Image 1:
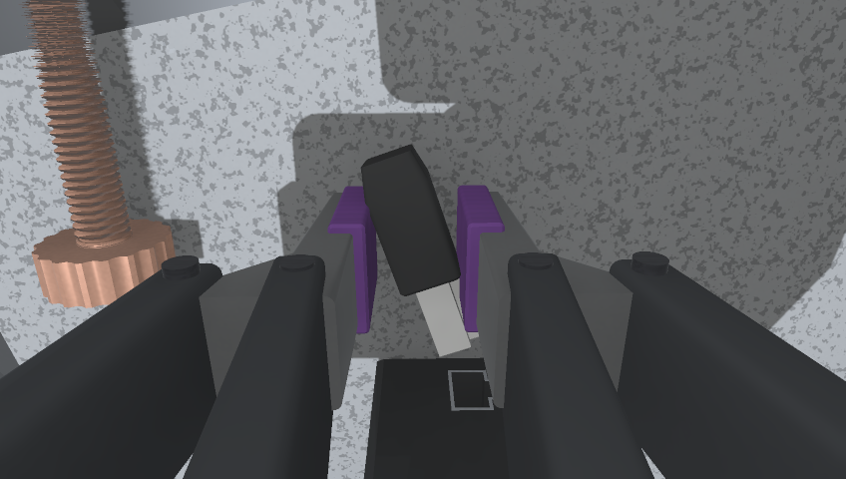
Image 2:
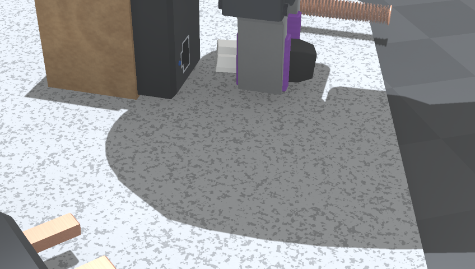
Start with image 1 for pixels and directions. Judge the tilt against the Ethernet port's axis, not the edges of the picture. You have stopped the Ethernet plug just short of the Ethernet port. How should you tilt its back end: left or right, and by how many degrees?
Right, 19.3°
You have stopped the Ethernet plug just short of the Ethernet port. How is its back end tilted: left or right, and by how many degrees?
Left, 19.3°
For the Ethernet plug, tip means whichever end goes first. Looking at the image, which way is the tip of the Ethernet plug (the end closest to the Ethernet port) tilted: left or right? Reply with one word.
right
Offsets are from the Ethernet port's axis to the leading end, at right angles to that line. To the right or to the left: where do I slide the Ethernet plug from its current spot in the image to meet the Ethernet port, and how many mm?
To the right, 3.5 mm
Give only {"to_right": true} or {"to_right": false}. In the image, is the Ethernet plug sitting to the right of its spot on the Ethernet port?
{"to_right": false}
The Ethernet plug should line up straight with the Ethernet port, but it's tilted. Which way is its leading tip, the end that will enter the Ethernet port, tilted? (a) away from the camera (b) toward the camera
b
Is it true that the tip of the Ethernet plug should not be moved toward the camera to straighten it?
Yes
